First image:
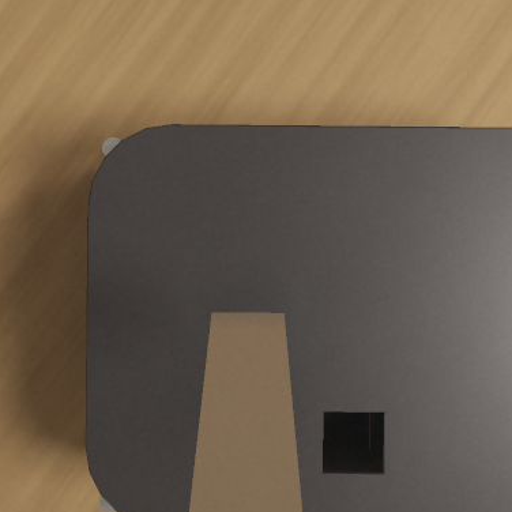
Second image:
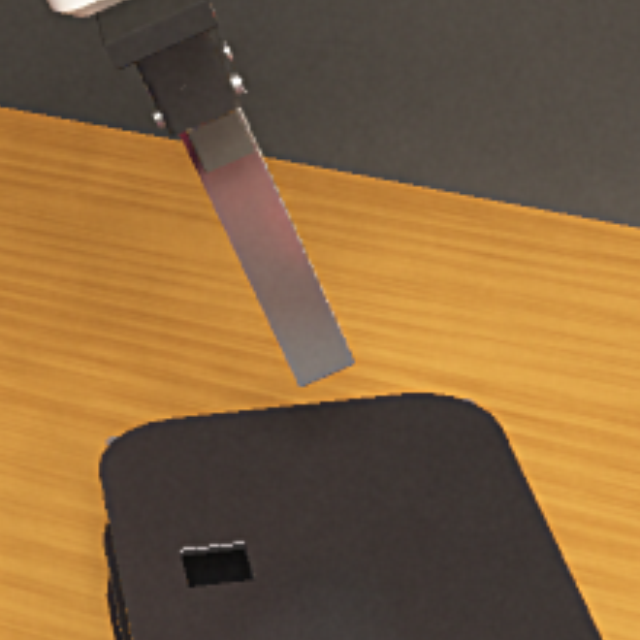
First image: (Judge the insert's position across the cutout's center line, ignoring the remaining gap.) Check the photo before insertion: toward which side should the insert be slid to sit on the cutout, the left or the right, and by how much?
The right, 24.2 mm

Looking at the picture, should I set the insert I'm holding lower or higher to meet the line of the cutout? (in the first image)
lower

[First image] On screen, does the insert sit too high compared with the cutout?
Yes

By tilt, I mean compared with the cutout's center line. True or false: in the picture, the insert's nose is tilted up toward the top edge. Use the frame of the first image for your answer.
True
